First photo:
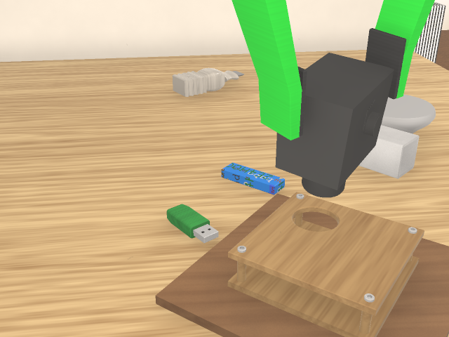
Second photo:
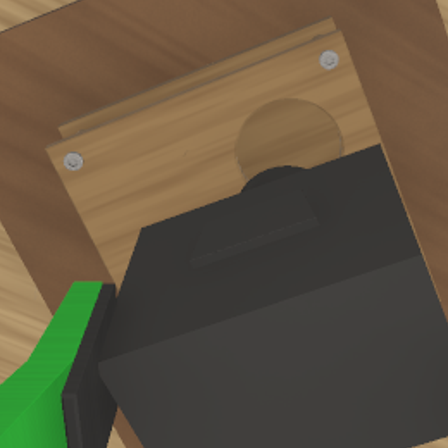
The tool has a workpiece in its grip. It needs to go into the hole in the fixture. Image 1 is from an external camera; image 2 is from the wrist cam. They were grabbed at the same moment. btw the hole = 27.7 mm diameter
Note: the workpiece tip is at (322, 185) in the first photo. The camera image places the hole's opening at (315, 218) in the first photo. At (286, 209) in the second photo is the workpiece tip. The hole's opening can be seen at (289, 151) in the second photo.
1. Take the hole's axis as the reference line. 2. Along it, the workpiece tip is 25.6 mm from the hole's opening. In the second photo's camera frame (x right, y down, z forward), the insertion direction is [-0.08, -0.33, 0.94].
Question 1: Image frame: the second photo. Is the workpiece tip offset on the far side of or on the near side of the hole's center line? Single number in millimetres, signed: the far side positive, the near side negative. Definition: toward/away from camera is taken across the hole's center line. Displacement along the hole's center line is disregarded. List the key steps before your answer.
The second photo: leading end at (286, 209), hole at (289, 151)
The first photo: leading end at (322, 185), hole at (315, 218)
Let g be the gap along the axis, d the offset away from the second photo's camera, and s the offset to the right in the second photo
s ≈ -3.6 mm
In the second photo it looks 13.1 mm out along the axis: 0.32 g + 0.95 d + 0.02 s = 13.1
In the first photo it looks 18.9 mm out along the axis: 0.85 g - 0.28 d + 0.44 s = 18.9
Solving: g = 25.8 mm, d = 5.2 mm
Final answer: 5.2

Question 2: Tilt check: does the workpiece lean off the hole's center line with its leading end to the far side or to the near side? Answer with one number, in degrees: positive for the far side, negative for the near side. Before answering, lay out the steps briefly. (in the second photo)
If it were straight, the workpiece would be seen about 22° from end-on
It's seen about 29° from end-on
Its rear end leans 29 - 22 = 7° to the far side, so its leading end points to the near side
Final answer: -7

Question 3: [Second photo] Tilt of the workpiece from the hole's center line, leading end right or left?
Right

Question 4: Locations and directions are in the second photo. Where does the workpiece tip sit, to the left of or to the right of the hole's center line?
Left

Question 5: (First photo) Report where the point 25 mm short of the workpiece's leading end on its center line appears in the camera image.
(328, 148)

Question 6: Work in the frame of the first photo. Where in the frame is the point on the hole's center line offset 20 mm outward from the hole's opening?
(317, 189)

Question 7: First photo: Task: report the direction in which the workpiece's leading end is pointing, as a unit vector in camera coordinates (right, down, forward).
[-0.03, 0.83, 0.55]

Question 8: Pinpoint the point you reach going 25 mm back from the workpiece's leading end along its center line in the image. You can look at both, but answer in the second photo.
(289, 266)

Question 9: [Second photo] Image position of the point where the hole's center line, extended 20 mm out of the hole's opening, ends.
(295, 177)

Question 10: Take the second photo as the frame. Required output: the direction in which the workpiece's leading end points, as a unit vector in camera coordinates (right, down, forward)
[-0.03, -0.44, 0.90]

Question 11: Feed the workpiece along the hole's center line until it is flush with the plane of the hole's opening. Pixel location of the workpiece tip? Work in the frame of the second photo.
(280, 173)

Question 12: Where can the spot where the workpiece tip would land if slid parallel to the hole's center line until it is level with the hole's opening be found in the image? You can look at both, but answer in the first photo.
(319, 223)

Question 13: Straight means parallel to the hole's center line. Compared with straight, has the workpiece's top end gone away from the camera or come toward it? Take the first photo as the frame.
Toward
